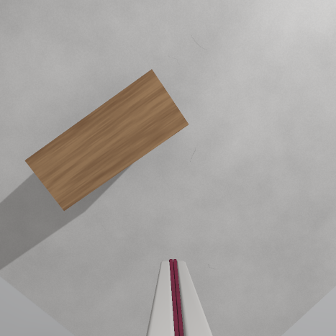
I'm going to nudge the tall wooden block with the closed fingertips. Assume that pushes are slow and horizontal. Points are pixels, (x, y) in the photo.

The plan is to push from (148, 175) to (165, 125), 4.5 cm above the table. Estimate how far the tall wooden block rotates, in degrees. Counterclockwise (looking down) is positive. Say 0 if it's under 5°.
12

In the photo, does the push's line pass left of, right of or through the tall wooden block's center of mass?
Right of it

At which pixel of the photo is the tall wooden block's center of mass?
(114, 137)

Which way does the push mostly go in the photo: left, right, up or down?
up
